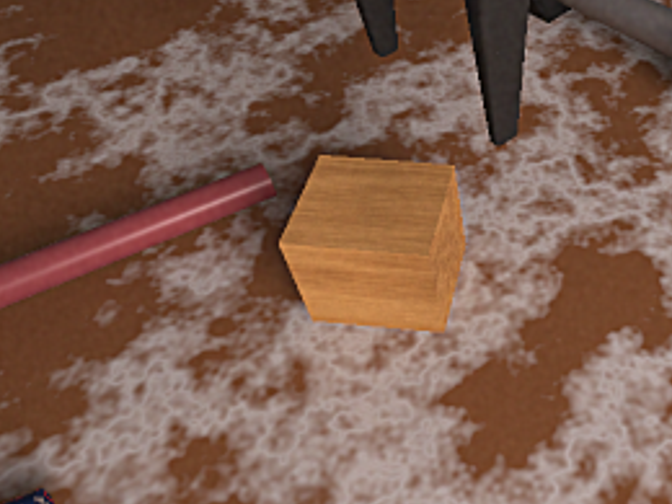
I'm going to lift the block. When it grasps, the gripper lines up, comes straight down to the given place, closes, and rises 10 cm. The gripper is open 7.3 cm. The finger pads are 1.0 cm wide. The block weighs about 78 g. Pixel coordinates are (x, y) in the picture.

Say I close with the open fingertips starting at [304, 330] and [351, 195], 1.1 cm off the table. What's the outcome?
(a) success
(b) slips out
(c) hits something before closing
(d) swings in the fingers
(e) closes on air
a
